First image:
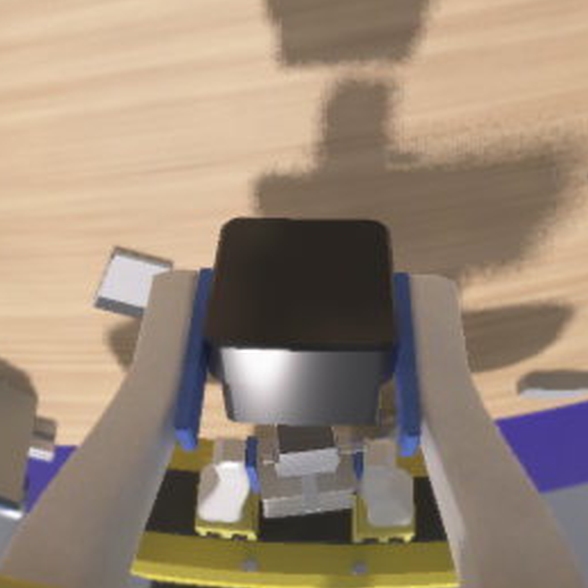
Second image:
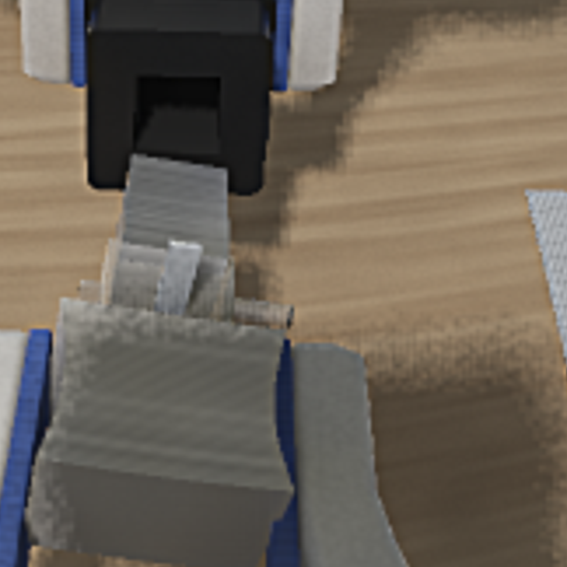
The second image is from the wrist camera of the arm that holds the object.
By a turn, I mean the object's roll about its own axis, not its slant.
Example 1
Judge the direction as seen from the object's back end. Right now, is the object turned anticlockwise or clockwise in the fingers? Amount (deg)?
9° clockwise
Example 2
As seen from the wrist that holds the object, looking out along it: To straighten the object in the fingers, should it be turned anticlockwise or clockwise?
Anticlockwise
